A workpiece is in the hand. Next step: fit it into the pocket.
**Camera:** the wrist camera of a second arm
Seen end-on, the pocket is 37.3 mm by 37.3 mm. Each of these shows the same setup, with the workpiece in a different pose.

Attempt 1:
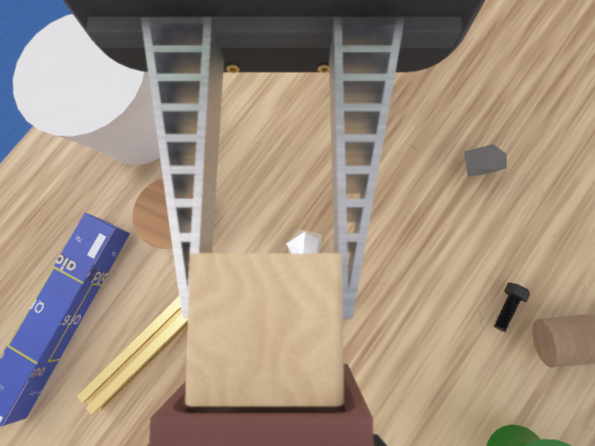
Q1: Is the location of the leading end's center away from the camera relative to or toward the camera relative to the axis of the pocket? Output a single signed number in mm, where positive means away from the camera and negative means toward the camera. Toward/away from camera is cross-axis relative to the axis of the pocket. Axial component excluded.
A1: 0.0
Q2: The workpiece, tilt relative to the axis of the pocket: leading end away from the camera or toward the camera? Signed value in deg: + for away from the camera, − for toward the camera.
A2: 0
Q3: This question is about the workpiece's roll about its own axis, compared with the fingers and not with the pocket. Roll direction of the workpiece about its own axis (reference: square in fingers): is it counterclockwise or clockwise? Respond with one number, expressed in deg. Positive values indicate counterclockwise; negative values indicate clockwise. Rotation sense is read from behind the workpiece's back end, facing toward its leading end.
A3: 0
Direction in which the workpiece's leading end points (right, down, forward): [0.00, 0.99, -0.11]

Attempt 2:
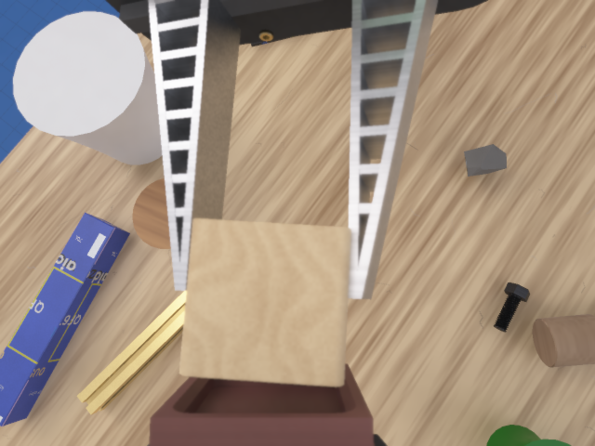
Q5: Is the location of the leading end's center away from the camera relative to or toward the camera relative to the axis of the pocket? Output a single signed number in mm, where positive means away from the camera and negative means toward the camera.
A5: -4.9
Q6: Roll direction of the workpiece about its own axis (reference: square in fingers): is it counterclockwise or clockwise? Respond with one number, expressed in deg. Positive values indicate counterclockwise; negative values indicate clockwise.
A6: 17
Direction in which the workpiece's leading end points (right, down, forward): [-0.06, 0.99, -0.11]

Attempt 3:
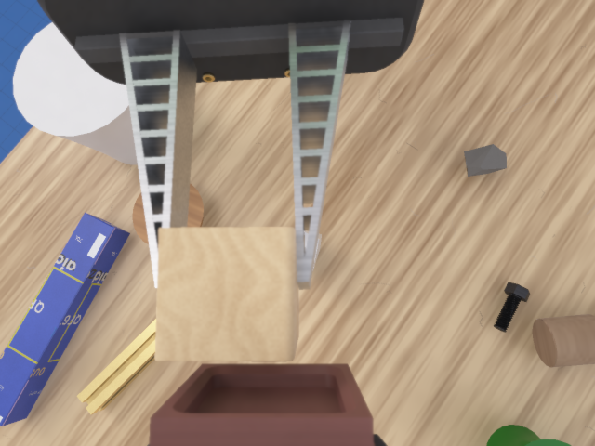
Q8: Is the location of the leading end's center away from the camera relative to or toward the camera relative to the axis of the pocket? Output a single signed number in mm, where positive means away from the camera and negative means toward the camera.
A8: 12.7
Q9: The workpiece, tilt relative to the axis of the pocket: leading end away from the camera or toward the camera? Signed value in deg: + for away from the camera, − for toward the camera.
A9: 0
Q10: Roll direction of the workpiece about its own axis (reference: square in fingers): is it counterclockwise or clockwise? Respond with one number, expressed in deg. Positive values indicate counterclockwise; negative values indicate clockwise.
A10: 0
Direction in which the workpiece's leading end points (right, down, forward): [0.00, 0.99, -0.10]

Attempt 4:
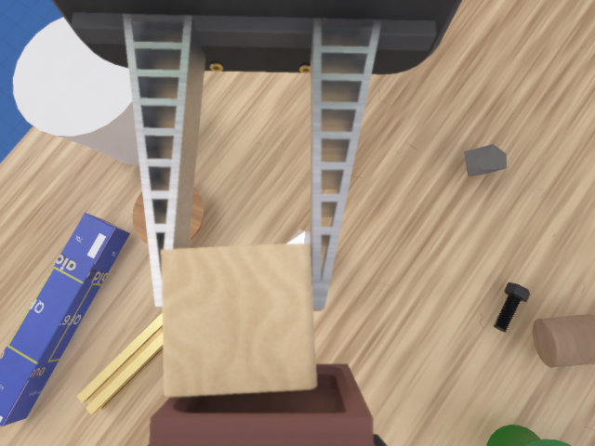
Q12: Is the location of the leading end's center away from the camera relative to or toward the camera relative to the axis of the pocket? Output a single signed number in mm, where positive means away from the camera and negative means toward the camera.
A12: 3.9
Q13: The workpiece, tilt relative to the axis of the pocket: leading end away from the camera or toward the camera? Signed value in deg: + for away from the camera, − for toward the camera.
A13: 2
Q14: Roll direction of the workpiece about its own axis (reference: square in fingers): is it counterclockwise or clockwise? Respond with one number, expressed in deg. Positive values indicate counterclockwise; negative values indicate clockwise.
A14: 0
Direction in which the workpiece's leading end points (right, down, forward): [0.05, 1.00, -0.08]

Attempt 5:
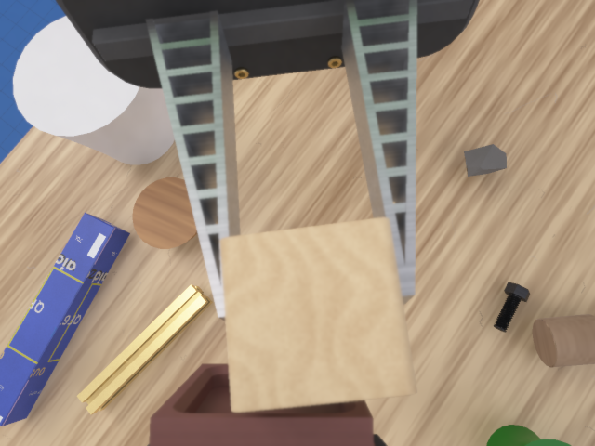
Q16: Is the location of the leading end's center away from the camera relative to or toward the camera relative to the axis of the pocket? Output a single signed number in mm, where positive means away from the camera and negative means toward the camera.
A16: -15.6
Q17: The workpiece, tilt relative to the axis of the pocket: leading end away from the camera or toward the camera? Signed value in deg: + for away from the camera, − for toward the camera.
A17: -7
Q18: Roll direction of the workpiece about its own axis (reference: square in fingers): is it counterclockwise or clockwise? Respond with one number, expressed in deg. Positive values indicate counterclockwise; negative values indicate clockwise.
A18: -3
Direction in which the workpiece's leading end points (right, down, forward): [0.11, 0.97, -0.22]
